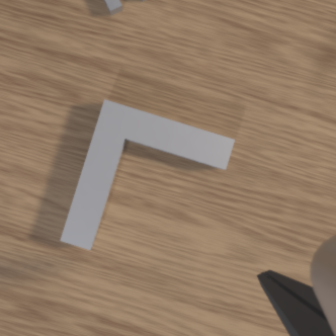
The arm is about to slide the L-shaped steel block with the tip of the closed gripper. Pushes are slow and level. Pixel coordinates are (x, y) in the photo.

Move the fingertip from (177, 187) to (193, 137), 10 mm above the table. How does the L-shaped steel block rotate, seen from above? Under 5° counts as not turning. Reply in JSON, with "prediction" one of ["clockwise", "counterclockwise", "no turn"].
{"prediction": "counterclockwise"}
